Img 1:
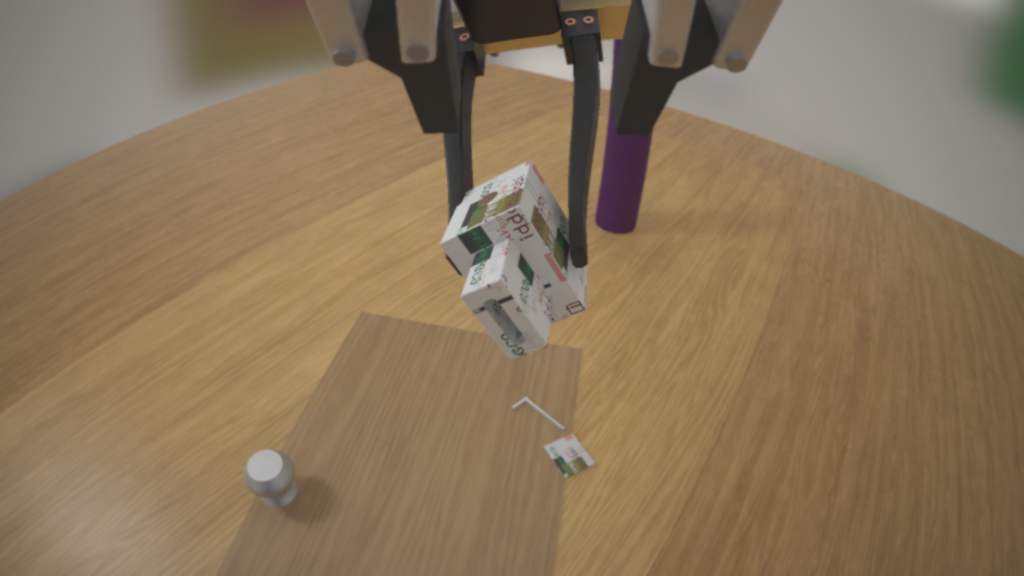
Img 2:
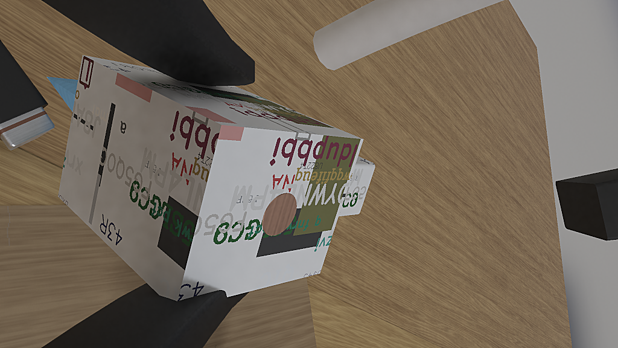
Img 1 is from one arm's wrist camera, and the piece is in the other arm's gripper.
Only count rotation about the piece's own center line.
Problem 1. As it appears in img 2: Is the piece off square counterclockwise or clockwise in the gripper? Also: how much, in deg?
Clockwise, 21°

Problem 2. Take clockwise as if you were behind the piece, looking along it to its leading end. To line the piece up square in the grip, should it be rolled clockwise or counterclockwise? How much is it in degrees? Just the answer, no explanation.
Counterclockwise, 21°

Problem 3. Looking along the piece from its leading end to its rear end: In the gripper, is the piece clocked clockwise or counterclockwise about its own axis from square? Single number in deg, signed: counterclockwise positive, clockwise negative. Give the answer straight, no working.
21
